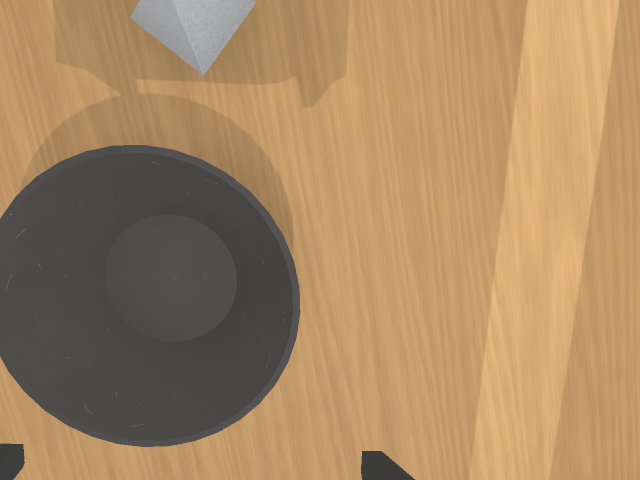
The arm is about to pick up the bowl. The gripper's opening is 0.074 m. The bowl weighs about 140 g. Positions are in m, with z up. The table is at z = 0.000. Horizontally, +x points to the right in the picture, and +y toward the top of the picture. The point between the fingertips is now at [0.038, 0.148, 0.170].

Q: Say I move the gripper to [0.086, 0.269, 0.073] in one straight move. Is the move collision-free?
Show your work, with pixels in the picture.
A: Path of the gripper's tip: [194, 456] to [364, 8]
Height above the table: 0.170 m to 0.073 m
Nothing is in the way.
Answer: Yes.

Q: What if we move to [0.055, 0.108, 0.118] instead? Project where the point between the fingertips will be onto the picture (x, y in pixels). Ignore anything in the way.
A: [283, 465]

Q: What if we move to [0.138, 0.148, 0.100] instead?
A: [508, 334]

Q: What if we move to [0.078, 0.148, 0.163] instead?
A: [370, 434]

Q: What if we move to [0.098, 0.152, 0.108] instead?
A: [407, 334]

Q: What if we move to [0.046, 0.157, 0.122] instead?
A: [253, 336]

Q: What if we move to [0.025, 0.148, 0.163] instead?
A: [146, 437]
